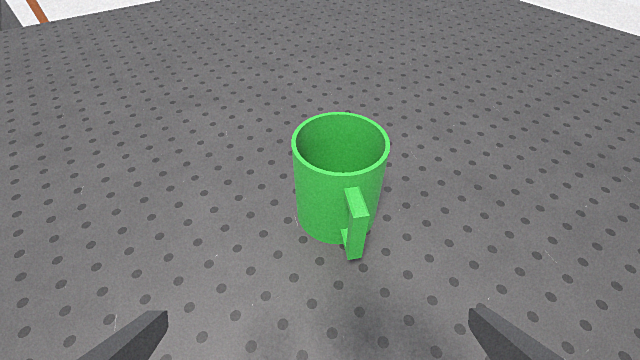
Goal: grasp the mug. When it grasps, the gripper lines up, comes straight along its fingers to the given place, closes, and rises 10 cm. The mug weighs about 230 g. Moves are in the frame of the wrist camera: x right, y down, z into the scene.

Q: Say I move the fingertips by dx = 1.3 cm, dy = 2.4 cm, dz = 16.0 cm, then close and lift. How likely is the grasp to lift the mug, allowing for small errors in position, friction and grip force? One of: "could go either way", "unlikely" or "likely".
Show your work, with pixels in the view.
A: Open fingertips: (276, 262) and (393, 261)
Their height above the table: 2.0 cm
Way in: clear.
Between the pads: nothing. They close 0.1 cm to the side of it.
Answer: unlikely
